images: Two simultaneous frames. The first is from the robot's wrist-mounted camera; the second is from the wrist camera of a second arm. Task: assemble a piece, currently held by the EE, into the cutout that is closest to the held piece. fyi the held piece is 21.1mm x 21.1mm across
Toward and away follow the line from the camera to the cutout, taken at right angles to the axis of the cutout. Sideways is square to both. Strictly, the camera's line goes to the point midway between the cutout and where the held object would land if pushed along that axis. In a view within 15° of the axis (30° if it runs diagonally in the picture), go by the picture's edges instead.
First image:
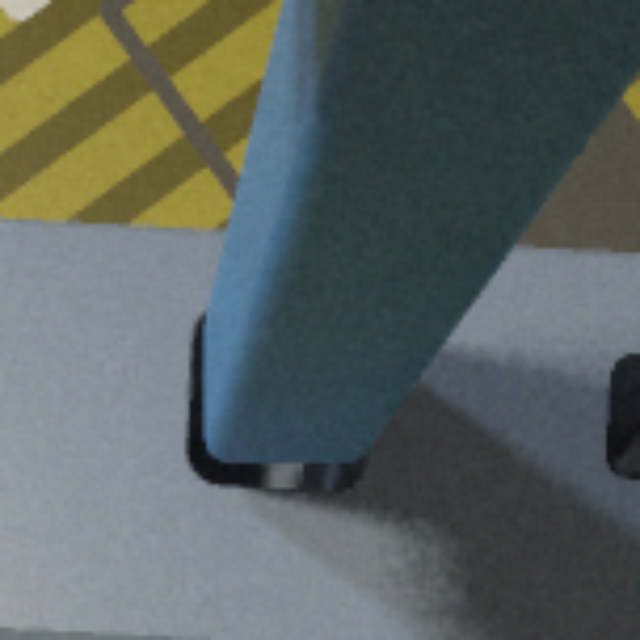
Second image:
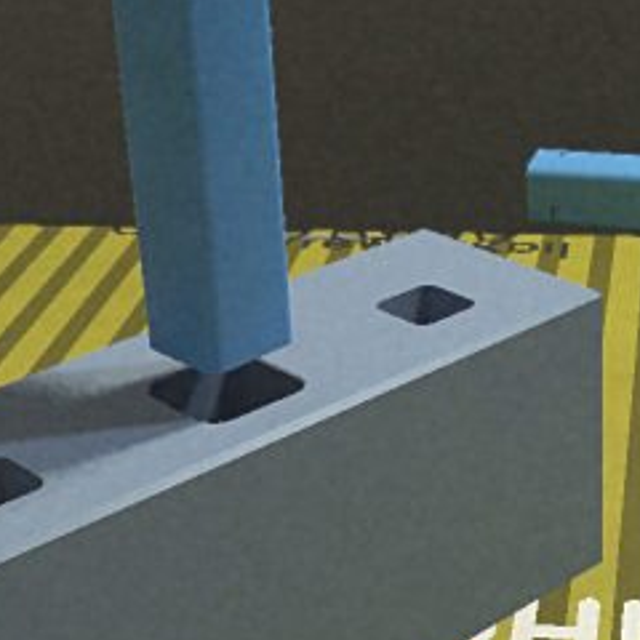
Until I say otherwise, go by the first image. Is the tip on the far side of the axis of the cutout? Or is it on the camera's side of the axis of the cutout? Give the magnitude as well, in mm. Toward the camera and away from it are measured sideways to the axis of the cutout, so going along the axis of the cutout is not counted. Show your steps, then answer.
The first image: tip at x=288, y=379, cutout at x=280, y=397
The second image: tip at x=221, y=343, cutout at x=226, y=386
Let g be the gap along the axis, d the offset away from the first image's camera, and s the offset to the right in the first image
s ≈ -0.1 mm
In the first image it looks 2.2 mm out along the axis: 0.37 g + 0.93 d = 2.2
In the second image it looks 8.3 mm out along the axis: 0.9 g - 0.43 d - 0.09 s = 8.3
Solving: g = 8.7 mm, d = -1.1 mm
Final answer: Camera's side, 1.1 mm

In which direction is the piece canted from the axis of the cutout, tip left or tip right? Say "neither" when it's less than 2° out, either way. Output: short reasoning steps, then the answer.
Tip at x=288, y=379
50 mm back along its center line: x=385, y=162
If it were straight, that would be at x=390, y=165
The difference has a component of 5.6 px left
At about 11.49 px/mm, that's 5.6 / 11.49 = 0.5 mm
Its top leans asin(0.5 / 50) = 1° that way, so its tip points right
Final answer: neither
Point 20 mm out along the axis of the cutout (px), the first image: x=309, y=336
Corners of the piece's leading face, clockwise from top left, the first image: x=205, y=296, x=371, y=296, x=371, y=463, x=204, y=463
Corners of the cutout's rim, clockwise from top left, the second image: x=138, y=388, x=238, y=348, x=313, y=384, x=212, y=427
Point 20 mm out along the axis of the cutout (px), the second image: x=216, y=291
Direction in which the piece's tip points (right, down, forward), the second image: [0.01, 0.91, 0.42]
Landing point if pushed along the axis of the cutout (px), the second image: x=225, y=383
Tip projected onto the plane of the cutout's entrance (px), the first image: x=276, y=404
